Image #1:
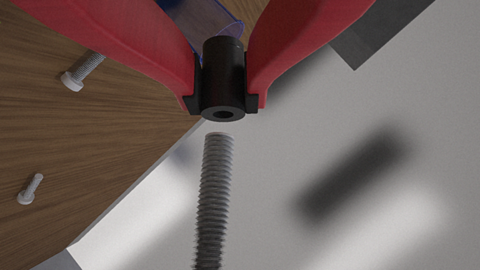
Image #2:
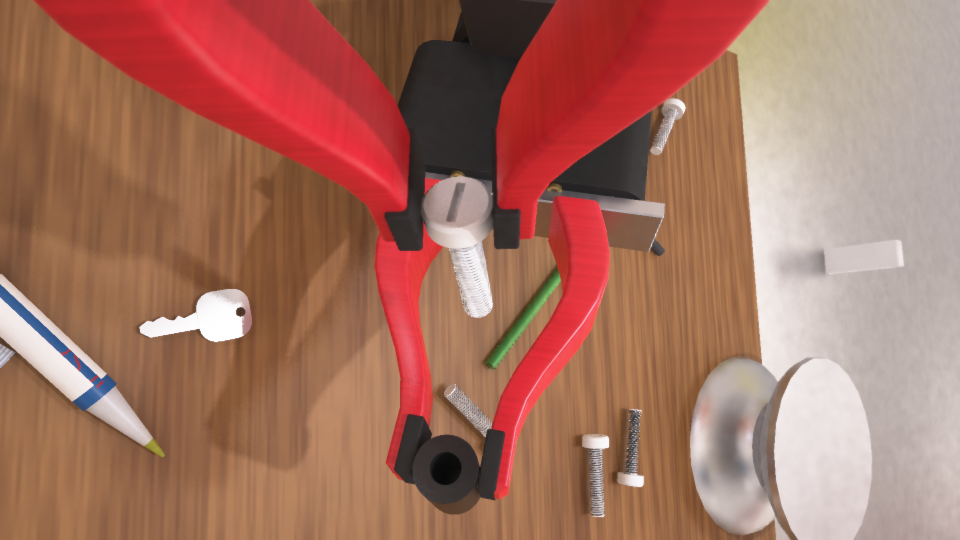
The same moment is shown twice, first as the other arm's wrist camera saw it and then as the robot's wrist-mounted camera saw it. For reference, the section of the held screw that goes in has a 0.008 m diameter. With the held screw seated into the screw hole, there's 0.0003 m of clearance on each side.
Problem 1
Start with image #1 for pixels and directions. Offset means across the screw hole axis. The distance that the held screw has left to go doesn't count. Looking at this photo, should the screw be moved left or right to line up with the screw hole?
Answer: It should be moved right.

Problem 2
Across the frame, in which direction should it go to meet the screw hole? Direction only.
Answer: right

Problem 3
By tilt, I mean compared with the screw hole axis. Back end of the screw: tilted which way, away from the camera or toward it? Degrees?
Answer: Toward the camera, 4°

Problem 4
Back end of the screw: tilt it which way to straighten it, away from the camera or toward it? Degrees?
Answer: Away from the camera, 4°

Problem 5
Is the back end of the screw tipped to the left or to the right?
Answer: left

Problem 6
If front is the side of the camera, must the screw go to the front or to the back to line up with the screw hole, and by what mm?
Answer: To the back, 40 mm.

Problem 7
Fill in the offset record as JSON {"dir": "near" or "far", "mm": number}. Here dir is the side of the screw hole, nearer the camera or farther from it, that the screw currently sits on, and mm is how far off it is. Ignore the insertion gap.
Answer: {"dir": "near", "mm": 40}
